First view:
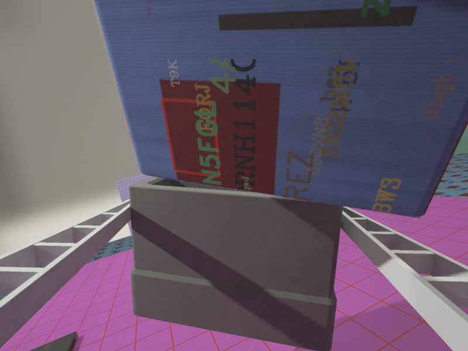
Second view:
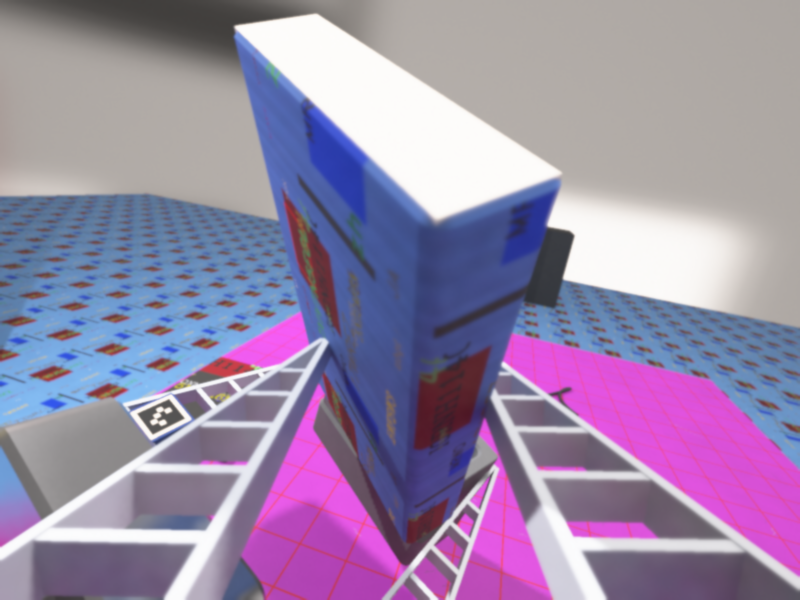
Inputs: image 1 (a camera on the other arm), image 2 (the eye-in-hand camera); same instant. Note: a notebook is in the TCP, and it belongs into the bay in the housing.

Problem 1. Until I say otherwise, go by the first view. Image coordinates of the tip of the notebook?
(266, 175)

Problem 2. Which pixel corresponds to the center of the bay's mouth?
(234, 184)

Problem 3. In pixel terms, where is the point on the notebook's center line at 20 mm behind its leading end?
(269, 102)

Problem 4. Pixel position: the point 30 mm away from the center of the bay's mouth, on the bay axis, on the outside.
(236, 112)

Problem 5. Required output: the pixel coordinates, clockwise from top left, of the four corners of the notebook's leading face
(140, 174), (170, 148), (404, 176), (423, 218)

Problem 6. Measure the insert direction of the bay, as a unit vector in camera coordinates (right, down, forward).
[-0.02, 0.98, 0.20]

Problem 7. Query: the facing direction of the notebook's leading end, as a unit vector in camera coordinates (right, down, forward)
[0.04, 0.85, 0.53]

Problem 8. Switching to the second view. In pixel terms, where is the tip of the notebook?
(378, 438)

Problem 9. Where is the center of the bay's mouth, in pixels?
(412, 398)

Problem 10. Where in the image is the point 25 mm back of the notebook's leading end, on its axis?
(376, 404)

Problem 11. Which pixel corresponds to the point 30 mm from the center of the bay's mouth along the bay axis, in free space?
(434, 349)

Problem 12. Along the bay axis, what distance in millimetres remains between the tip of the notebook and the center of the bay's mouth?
11.7 mm

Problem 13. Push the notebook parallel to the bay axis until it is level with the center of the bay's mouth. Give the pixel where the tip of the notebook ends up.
(370, 458)

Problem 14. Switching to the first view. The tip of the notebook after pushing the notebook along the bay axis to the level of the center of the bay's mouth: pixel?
(265, 216)

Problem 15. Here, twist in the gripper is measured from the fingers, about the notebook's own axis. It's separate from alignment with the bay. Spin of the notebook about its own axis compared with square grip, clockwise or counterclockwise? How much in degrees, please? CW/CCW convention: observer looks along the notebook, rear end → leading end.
31° counterclockwise

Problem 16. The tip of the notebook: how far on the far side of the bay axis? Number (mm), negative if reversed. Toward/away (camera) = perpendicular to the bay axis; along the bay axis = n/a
-37.5

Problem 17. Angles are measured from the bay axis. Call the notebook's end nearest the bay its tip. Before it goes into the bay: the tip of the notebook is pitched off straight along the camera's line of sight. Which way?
Away from the lens

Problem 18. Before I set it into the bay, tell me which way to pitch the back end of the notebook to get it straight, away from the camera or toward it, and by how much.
Away from the camera by 21°

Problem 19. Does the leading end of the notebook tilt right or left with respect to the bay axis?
Right

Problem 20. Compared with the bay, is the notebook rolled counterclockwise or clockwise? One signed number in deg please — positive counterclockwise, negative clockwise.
-6
